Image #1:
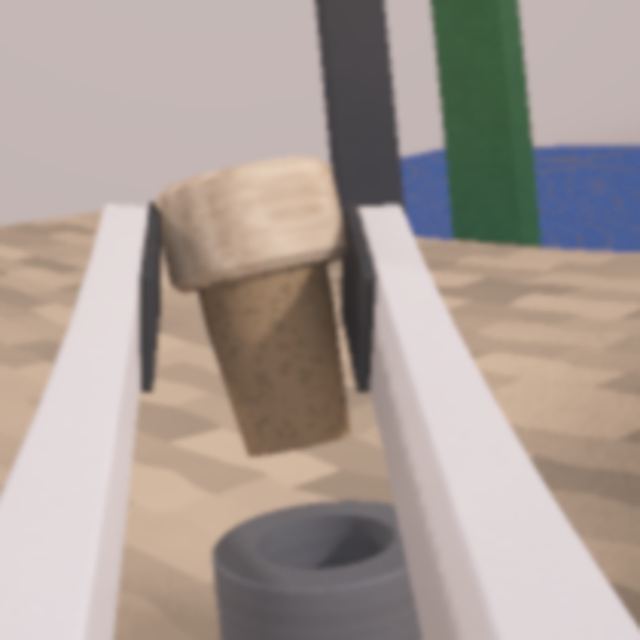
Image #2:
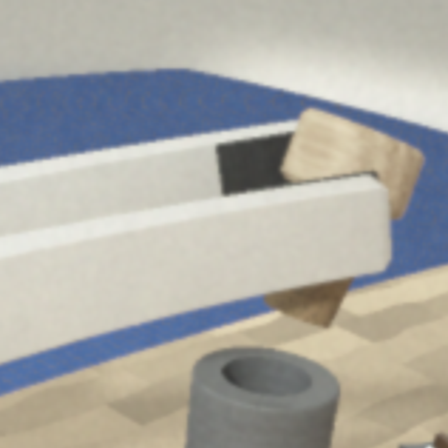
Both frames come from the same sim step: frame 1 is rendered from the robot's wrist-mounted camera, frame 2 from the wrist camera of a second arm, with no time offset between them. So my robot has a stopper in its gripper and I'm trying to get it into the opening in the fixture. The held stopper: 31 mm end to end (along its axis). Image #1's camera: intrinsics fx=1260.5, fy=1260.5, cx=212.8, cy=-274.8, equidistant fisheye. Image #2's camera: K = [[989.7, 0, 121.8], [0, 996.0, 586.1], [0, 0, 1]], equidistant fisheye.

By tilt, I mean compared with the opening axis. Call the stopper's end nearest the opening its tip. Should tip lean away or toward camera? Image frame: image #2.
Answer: away
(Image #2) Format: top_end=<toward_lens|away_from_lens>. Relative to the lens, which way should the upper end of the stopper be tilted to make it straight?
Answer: top_end=toward_lens
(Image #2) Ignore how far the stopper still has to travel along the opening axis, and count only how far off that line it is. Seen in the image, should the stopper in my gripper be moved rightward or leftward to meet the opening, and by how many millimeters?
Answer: Leftward, 3.4 mm
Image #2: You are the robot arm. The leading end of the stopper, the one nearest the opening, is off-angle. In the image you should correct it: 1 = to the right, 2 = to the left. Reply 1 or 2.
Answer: 1
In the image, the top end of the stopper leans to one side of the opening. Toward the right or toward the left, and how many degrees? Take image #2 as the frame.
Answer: Toward the right, 13°
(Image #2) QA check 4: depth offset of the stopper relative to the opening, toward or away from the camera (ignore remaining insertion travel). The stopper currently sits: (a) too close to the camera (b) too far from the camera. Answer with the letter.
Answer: b
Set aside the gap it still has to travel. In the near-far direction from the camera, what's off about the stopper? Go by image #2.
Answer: It's too far from the camera.
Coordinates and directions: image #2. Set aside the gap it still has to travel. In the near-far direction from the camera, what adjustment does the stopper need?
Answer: Move it nearer the camera.
